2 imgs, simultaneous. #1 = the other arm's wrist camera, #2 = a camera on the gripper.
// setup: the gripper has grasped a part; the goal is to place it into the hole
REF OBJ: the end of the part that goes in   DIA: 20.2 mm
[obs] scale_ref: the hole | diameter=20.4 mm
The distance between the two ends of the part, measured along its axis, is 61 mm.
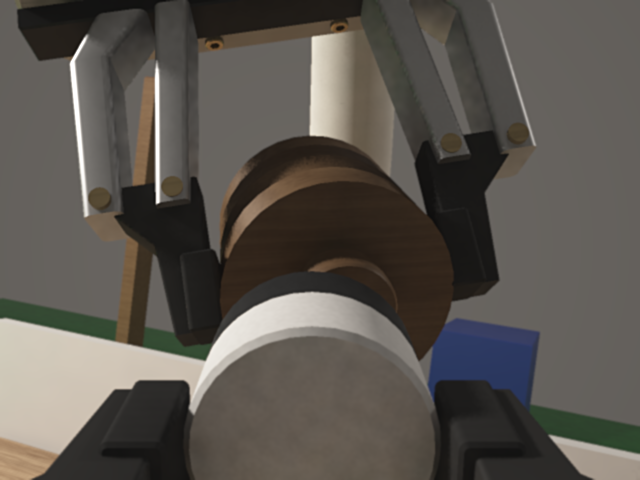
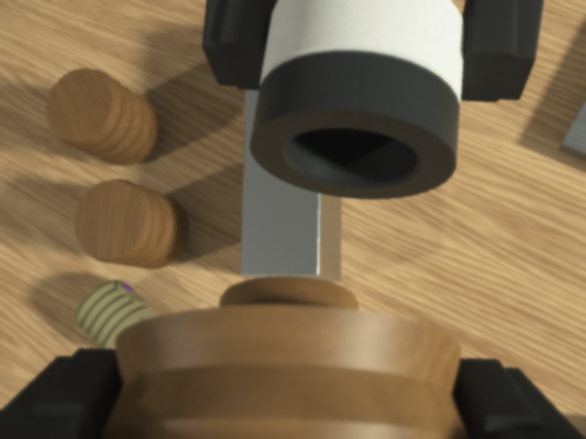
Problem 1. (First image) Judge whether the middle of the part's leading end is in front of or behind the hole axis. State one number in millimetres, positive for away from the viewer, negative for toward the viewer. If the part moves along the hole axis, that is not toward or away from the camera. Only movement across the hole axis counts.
-0.5
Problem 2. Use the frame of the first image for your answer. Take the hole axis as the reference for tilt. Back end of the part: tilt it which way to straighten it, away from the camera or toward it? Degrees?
Away from the camera, 6°
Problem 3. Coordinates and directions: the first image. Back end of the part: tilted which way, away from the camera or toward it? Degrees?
Toward the camera, 6°
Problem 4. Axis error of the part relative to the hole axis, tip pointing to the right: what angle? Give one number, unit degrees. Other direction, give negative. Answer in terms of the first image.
+7
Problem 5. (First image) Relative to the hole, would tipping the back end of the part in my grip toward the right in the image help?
Yes
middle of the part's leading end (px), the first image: (346, 313)
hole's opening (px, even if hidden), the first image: (312, 369)
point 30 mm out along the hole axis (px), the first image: (312, 305)
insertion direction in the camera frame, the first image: [0.00, 0.25, -0.97]
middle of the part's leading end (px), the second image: (289, 298)
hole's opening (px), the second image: (350, 160)
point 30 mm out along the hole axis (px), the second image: (327, 353)
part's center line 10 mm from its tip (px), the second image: (287, 367)
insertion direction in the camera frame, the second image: [0.14, -0.94, 0.31]
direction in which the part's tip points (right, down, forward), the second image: [0.03, -0.91, 0.42]
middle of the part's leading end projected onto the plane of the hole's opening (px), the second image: (309, 155)
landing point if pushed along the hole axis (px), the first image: (353, 363)
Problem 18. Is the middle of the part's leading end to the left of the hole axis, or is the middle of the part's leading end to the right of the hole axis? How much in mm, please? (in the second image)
6.5 mm left
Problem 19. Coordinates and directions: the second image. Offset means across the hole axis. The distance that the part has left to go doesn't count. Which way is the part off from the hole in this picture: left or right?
left
